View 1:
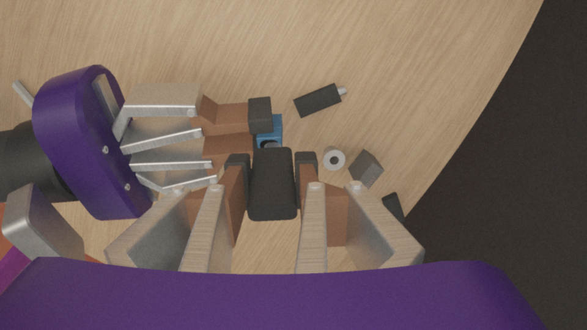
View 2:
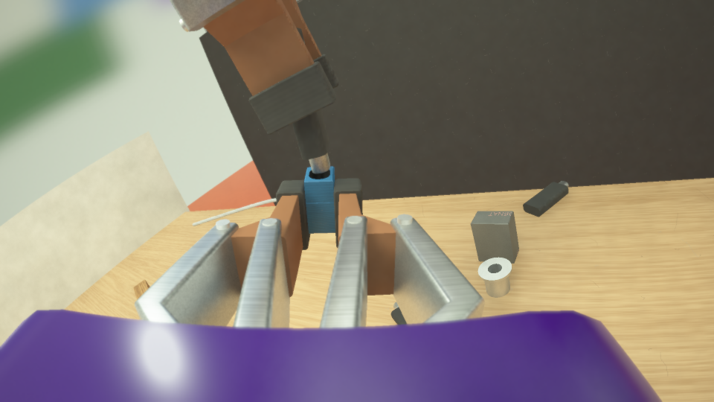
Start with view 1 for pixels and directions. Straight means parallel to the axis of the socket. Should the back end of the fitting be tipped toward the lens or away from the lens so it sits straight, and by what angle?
Away from the lens, 12°
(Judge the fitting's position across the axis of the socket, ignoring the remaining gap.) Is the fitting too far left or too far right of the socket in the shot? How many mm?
Right, 2 mm
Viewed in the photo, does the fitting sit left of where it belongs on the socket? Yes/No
No
